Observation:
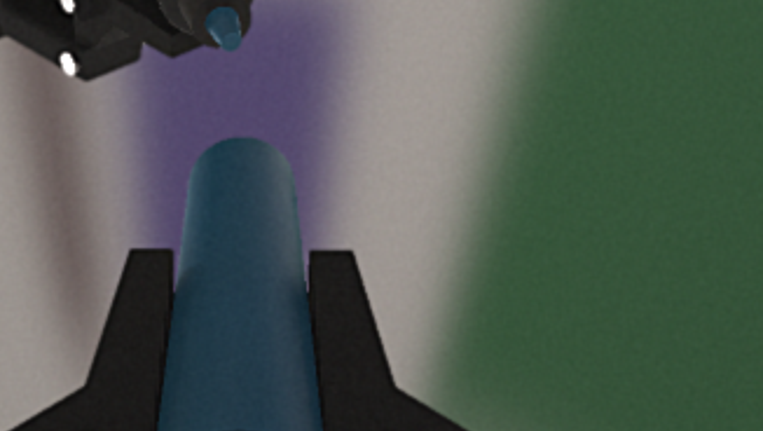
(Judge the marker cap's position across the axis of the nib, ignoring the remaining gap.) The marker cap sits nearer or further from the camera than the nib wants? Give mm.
Further, 6.1 mm.

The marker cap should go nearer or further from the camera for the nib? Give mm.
Nearer, 6.1 mm.

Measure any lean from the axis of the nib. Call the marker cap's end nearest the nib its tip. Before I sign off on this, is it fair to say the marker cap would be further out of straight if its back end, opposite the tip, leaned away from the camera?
No

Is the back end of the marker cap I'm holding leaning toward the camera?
Yes.

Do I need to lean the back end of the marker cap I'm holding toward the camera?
No.

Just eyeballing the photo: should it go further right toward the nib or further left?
It should go further right.

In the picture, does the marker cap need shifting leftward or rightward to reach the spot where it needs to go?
It needs shifting rightward.

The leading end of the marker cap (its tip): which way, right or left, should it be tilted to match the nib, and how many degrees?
Left, 9°

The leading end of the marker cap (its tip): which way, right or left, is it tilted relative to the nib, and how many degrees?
Right, 9°

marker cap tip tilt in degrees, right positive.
9
